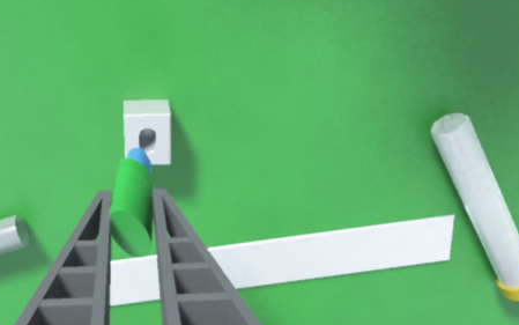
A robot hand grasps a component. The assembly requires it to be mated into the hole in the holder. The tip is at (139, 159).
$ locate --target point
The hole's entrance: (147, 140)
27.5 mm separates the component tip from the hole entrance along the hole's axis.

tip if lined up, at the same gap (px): (151, 180)
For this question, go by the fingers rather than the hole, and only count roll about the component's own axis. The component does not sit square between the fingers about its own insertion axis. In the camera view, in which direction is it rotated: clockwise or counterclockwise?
Counterclockwise
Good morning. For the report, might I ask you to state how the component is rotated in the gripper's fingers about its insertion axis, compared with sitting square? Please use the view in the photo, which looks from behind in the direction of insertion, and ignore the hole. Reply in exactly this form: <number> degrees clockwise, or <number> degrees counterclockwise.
28 degrees counterclockwise
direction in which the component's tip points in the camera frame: [0.01, -0.52, 0.85]
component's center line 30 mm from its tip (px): (131, 225)
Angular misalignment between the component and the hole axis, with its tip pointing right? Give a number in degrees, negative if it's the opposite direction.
5
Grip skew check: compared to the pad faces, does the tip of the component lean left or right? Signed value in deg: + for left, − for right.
-5
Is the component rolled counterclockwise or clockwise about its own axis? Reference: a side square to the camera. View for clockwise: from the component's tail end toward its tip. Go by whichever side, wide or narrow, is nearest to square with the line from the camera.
counterclockwise
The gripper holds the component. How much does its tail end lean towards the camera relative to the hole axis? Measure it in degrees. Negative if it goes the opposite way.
-4
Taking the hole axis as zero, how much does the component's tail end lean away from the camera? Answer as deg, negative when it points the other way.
4
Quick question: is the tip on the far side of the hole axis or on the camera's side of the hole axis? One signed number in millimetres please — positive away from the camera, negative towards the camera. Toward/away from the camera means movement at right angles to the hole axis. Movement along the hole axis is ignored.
-6.0
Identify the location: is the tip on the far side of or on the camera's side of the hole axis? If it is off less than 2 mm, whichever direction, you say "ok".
camera's side
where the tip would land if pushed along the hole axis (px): (137, 121)
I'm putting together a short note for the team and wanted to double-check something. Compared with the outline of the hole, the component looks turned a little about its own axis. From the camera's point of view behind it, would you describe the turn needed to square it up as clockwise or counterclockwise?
Clockwise
